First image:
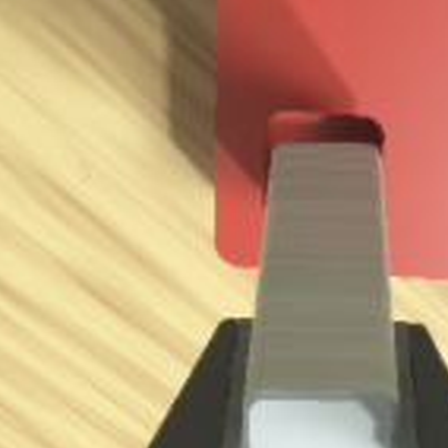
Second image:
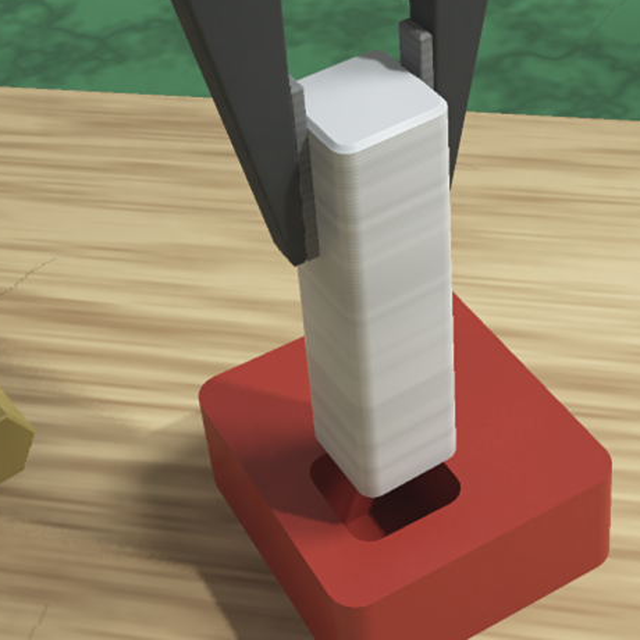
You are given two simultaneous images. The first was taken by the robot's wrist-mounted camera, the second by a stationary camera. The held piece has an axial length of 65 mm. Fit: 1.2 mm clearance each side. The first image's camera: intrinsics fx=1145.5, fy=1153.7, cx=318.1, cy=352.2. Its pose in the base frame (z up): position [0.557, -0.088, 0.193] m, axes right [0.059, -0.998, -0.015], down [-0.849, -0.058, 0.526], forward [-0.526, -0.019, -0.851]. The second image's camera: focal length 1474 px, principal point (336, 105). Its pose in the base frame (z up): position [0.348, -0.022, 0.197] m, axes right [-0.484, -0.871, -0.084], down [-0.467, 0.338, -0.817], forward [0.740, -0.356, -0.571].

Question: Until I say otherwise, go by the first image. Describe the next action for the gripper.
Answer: Swing the held piece's tail end 2° toward the camera, pivoting on its leading end. Roll it 2° clockwise, as seen from its tail end. Then push it straight in.
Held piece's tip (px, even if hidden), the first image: (325, 191)
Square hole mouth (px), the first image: (322, 170)
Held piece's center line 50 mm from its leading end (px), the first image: (321, 376)
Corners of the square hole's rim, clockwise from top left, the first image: (265, 109), (386, 117), (376, 227), (261, 220)
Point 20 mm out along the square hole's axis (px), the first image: (320, 224)
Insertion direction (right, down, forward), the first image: [0.01, -0.53, 0.85]
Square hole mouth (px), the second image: (384, 479)
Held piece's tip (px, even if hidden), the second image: (385, 443)
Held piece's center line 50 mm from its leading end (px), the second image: (367, 189)
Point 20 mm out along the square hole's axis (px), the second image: (375, 387)
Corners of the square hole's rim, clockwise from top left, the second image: (301, 465), (405, 415), (470, 493), (361, 549)
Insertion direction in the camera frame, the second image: [0.08, 0.82, 0.57]
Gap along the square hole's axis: 8 mm
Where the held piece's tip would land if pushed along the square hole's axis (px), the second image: (388, 478)
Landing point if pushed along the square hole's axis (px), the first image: (326, 171)
